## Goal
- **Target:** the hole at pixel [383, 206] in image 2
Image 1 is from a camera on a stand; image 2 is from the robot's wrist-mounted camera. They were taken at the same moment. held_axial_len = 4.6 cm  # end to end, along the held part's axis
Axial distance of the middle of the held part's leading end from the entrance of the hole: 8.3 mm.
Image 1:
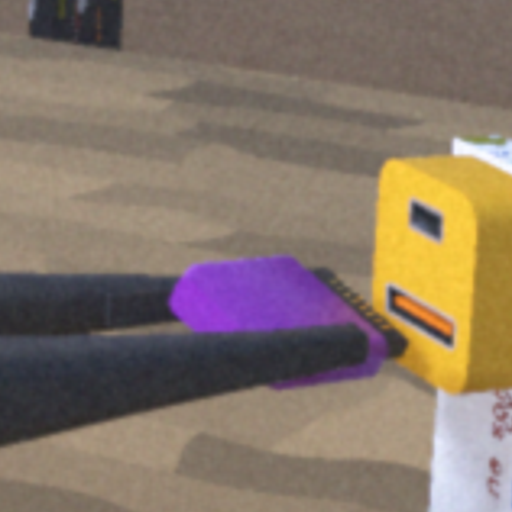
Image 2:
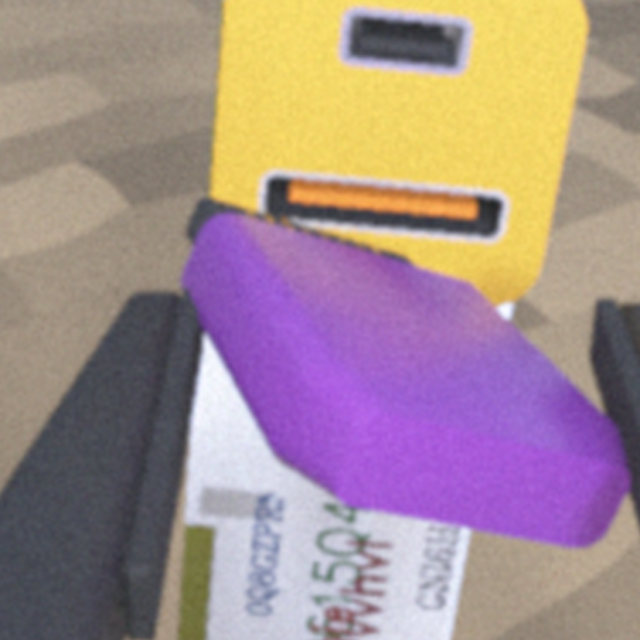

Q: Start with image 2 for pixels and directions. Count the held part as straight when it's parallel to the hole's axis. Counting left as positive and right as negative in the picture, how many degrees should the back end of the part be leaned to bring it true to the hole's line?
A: 21°
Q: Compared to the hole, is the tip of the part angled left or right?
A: Left.
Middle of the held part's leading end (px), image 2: (300, 245)
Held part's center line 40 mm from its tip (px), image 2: (457, 444)
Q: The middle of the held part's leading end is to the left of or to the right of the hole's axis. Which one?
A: Left
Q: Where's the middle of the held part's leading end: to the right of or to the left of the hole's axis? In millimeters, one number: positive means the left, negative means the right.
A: 10
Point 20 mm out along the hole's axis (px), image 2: (388, 300)
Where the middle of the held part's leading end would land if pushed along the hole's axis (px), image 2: (302, 209)
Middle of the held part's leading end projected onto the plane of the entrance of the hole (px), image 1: (397, 308)
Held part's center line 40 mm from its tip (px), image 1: (236, 326)
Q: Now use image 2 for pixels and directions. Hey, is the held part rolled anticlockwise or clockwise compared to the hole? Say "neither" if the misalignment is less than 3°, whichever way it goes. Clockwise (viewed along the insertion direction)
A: Clockwise
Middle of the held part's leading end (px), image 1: (363, 311)
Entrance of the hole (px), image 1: (419, 315)
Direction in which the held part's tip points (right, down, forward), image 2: [-0.35, -0.31, 0.89]
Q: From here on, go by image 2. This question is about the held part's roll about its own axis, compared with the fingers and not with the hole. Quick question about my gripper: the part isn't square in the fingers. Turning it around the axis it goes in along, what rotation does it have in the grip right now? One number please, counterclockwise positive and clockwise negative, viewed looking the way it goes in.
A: -24°
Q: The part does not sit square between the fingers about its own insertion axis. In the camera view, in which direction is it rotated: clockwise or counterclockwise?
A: Clockwise
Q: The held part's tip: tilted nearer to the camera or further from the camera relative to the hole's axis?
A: Further
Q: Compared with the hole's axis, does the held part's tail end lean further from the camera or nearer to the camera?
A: Nearer
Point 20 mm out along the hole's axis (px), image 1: (335, 323)
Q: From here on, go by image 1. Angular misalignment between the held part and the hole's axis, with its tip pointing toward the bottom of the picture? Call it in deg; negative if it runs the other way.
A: -1
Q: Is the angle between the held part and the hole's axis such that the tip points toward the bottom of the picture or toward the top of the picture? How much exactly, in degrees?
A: Up, 1°
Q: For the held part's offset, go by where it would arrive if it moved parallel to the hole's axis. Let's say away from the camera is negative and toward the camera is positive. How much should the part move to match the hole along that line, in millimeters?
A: +9 mm
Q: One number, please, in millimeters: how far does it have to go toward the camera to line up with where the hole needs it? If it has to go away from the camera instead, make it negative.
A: +9 mm
